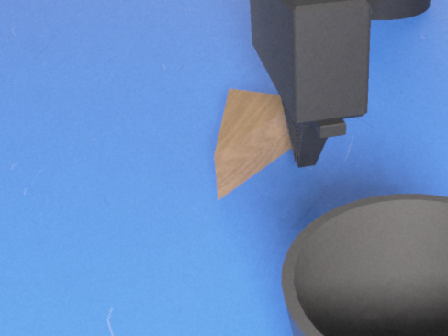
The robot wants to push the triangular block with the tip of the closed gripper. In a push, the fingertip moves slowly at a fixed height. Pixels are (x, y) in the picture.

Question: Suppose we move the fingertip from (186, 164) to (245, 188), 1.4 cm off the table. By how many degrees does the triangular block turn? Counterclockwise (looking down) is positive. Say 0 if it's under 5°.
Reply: 19
